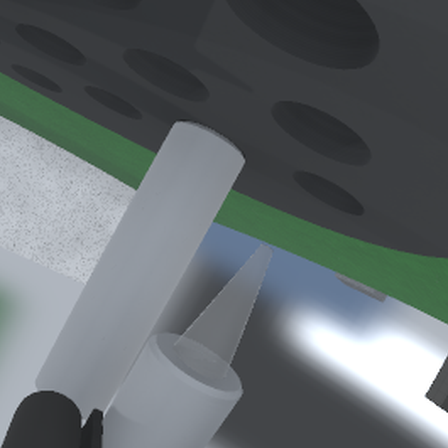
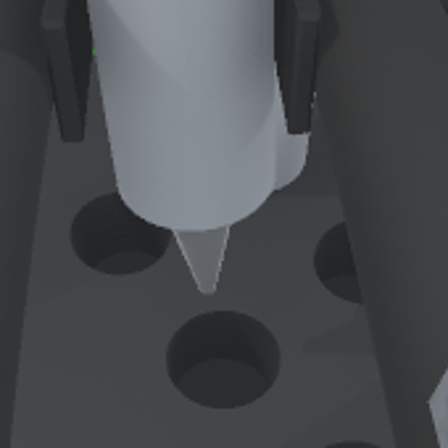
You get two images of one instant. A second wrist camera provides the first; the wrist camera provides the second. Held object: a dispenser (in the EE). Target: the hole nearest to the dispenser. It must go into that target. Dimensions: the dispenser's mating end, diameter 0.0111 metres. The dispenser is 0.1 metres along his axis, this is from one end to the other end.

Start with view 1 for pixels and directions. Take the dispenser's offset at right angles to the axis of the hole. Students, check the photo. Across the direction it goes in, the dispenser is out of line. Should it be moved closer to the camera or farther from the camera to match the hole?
Closer
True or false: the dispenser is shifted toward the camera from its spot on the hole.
False
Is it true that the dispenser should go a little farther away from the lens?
No
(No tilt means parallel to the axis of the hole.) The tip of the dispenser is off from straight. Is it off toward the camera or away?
toward
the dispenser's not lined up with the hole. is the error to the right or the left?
to the right
